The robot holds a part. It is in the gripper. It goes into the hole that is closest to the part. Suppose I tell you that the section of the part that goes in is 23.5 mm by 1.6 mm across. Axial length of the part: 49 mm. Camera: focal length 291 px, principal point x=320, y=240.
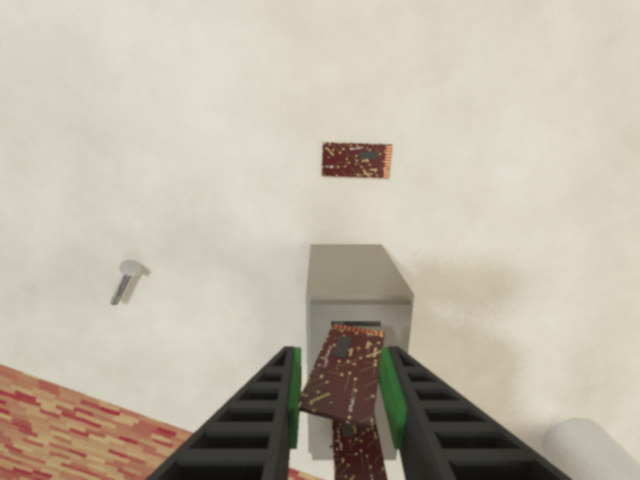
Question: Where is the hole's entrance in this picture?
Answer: x=356, y=323

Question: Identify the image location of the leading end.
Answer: x=358, y=328

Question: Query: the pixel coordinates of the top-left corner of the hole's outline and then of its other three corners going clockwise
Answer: x=331, y=321, x=381, y=321, x=380, y=326, x=331, y=326

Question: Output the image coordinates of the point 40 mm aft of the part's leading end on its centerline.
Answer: x=338, y=396

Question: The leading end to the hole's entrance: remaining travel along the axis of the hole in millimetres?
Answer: 13.1 mm

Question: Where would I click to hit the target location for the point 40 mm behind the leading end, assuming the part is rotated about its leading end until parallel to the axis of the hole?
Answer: x=373, y=402

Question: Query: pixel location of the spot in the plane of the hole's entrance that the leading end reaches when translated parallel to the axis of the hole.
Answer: x=354, y=313

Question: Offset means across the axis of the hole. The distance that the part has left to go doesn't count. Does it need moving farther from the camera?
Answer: Yes.

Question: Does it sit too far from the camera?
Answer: No.

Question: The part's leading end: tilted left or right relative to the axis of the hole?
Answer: right

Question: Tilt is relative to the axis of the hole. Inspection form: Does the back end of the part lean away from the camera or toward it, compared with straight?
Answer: The back end leans 5° toward the camera.

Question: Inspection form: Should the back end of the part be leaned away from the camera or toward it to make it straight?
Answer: The back end should be leaned 5° away from the camera.

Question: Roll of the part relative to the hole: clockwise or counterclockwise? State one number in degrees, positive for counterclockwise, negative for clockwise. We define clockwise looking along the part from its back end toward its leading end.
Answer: 0
